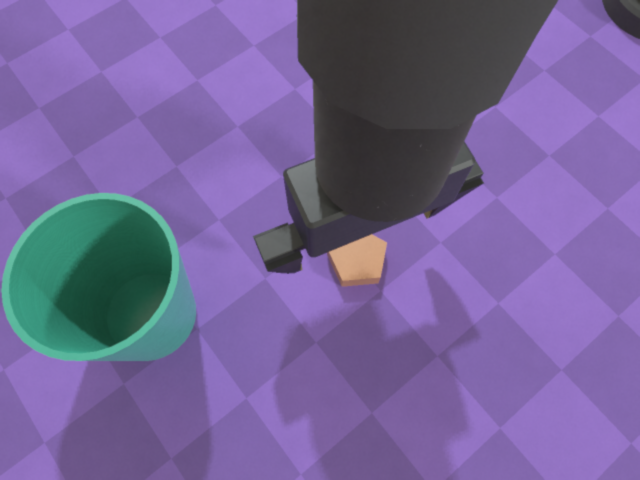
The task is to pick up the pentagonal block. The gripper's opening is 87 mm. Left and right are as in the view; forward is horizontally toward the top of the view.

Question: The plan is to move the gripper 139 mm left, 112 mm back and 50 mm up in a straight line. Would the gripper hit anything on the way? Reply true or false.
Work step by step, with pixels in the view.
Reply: Path of the gripper's tip: [364, 241] to [82, 426]
Height above the table: 34 mm to 84 mm
After 48 mm, a finger hits the cup at [176, 282].
Answer: true
